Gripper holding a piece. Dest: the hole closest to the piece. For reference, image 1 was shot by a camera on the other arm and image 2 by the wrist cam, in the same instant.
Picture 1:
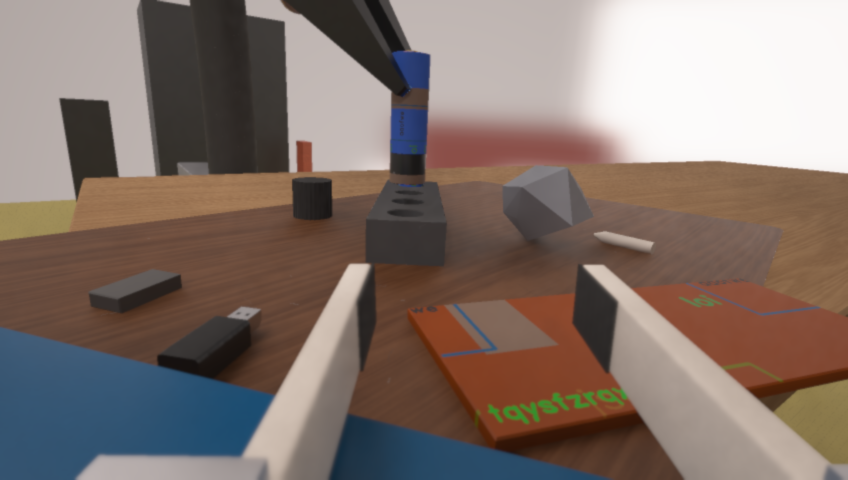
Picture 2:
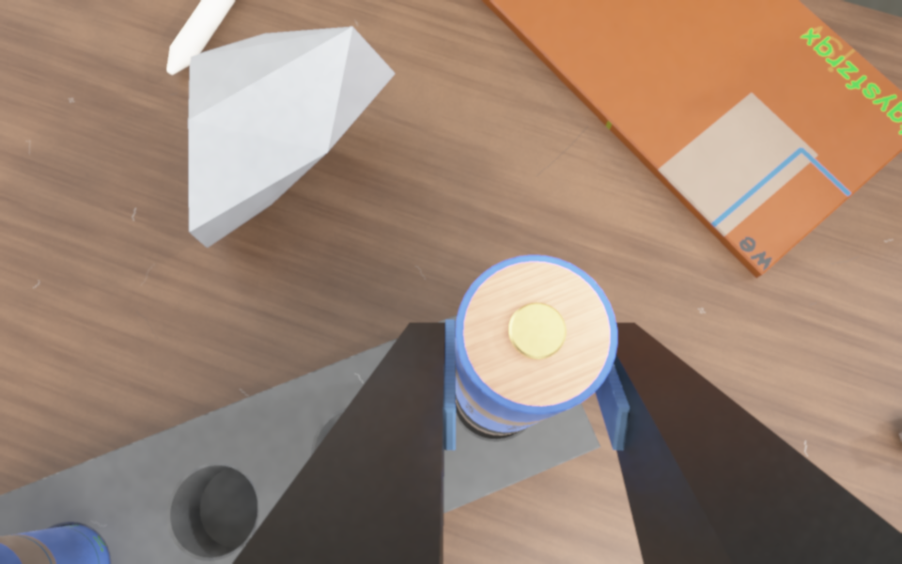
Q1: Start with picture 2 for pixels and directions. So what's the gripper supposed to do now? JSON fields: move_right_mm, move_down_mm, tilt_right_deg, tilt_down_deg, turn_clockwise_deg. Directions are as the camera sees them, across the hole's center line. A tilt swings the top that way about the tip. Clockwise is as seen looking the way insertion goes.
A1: {"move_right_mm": -0.1, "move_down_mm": -0.1, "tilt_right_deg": 0, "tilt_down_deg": 0, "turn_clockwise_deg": 0}
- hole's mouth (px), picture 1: (406, 212)
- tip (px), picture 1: (407, 182)
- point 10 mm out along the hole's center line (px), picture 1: (406, 196)
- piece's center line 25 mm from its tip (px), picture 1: (408, 138)
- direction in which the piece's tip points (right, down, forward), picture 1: [-0.04, 0.96, 0.28]
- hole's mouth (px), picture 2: (494, 395)
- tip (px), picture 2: (499, 388)
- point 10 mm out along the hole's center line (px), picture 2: (497, 391)
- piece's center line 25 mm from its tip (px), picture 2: (508, 374)
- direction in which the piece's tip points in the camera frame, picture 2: [0.00, 0.26, 0.97]
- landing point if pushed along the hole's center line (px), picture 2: (495, 396)
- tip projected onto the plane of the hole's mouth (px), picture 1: (406, 212)
